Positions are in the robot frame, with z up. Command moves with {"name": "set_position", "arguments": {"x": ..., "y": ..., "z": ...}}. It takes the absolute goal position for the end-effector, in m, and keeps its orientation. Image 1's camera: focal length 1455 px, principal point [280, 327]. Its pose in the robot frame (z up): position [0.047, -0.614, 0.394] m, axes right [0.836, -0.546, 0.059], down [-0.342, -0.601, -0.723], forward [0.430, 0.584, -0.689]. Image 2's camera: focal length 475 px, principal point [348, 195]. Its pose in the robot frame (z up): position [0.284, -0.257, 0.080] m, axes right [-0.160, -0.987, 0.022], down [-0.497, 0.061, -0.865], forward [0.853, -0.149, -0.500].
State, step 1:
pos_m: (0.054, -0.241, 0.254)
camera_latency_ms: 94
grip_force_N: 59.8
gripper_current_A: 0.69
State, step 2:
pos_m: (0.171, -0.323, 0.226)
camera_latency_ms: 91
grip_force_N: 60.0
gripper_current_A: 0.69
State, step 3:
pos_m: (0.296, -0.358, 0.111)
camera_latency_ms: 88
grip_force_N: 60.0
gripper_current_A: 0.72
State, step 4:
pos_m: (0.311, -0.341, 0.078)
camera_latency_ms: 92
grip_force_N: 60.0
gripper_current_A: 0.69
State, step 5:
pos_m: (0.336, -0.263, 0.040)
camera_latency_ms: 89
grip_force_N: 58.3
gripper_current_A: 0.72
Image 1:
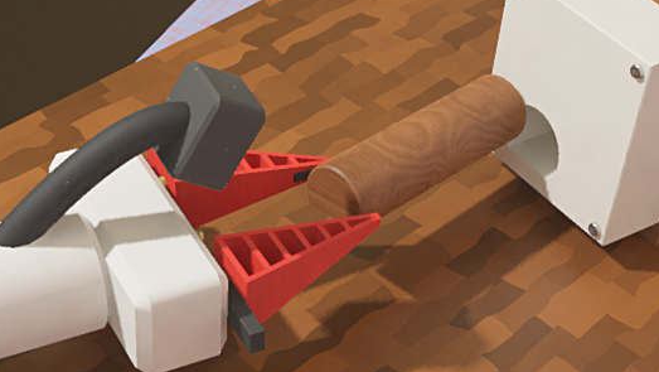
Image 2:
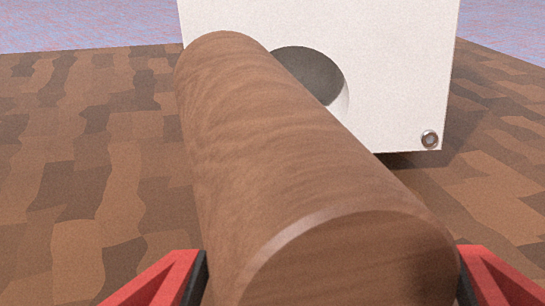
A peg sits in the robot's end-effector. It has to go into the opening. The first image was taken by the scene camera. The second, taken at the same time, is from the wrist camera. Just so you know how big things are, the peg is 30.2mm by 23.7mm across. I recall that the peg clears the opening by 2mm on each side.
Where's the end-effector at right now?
(0.336, -0.263, 0.040)
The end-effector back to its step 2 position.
{"name": "set_position", "arguments": {"x": 0.171, "y": -0.323, "z": 0.226}}
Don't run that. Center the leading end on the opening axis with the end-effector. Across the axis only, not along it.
{"name": "set_position", "arguments": {"x": 0.336, "y": -0.283, "z": 0.033}}
